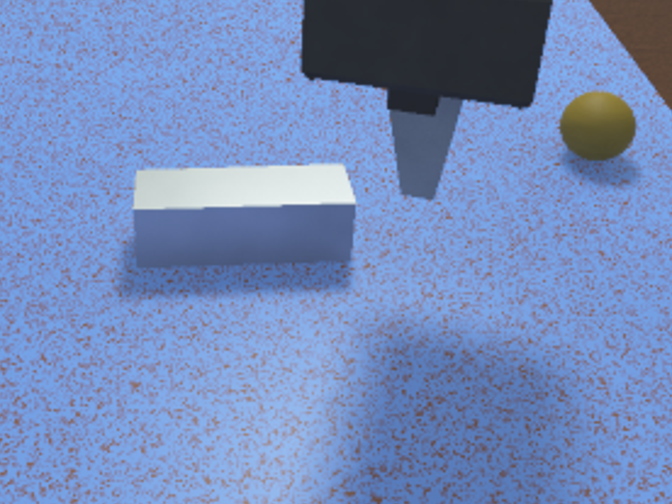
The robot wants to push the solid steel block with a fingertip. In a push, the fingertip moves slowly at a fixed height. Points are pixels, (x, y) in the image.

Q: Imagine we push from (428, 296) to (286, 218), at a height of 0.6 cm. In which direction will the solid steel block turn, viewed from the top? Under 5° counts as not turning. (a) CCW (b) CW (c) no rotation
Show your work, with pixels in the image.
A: In the image, it goes mostly left.
The center of mass is at (242, 215). Projected to the push's height, it's at (242, 228).
The push's line passes above the center of mass.
Pushing left, above the center of mass, turns it counterclockwise.
Answer: a
